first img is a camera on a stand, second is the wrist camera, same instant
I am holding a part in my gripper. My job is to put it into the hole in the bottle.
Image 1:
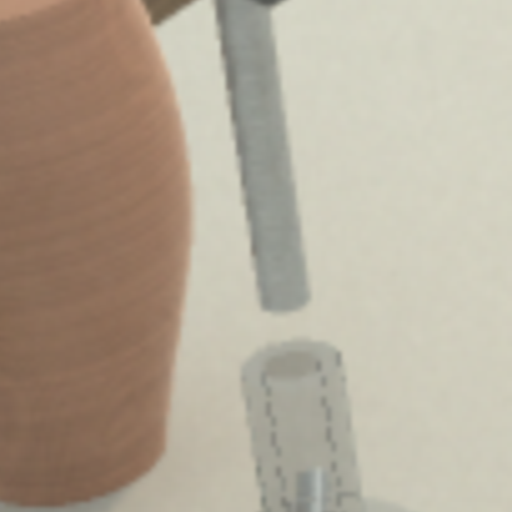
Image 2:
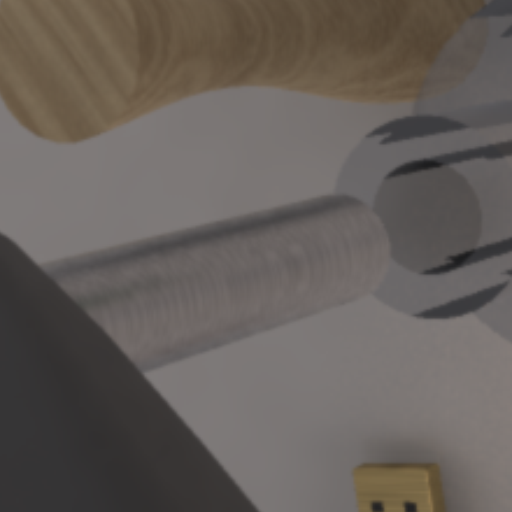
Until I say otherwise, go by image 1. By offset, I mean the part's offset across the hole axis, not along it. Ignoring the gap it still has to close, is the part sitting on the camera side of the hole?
Yes
